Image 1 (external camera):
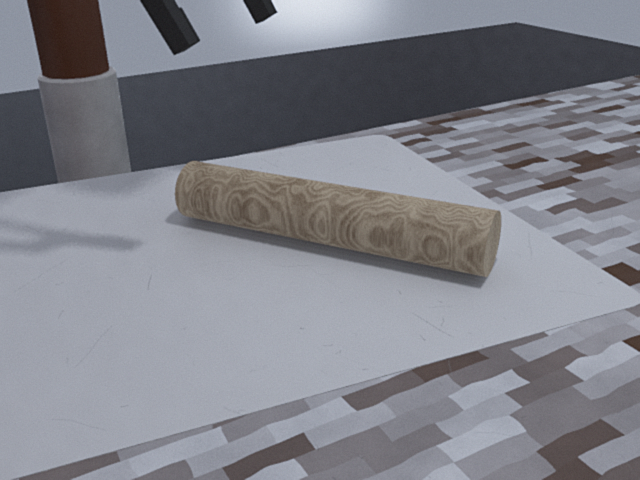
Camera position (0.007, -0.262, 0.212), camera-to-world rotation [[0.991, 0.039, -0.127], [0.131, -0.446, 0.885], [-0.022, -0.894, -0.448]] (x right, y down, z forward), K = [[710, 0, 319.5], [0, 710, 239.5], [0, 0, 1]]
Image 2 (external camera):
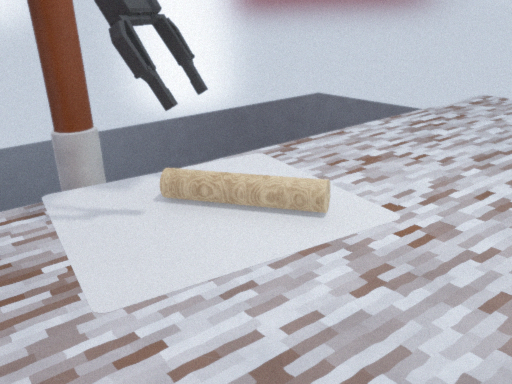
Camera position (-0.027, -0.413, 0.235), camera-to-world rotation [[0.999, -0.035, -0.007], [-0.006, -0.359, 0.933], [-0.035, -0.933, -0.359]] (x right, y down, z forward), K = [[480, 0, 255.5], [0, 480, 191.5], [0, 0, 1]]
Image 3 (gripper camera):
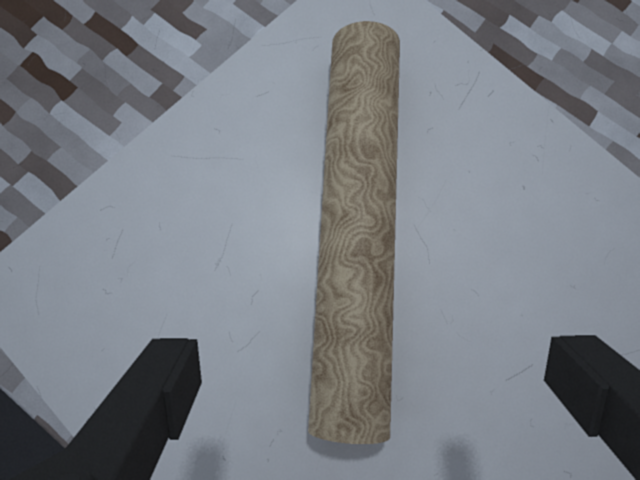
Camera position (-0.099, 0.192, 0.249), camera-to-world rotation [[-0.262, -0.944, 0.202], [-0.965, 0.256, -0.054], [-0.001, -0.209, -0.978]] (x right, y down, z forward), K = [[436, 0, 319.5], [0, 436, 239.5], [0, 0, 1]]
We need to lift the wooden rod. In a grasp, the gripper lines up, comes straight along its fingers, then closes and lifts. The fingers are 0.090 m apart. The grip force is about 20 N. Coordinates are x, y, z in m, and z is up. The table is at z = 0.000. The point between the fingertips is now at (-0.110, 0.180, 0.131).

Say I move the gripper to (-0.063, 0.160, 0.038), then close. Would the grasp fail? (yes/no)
yes

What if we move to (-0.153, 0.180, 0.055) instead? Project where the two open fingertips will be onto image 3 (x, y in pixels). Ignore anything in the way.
(272, 455) and (490, 453)

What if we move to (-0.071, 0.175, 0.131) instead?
(190, 218) and (513, 215)

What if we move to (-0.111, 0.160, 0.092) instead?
(286, 341) and (543, 339)

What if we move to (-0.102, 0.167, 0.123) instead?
(247, 319) and (563, 317)

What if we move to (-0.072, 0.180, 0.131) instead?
(172, 226) and (497, 224)

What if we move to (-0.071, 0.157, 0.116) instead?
(258, 214) and (543, 212)
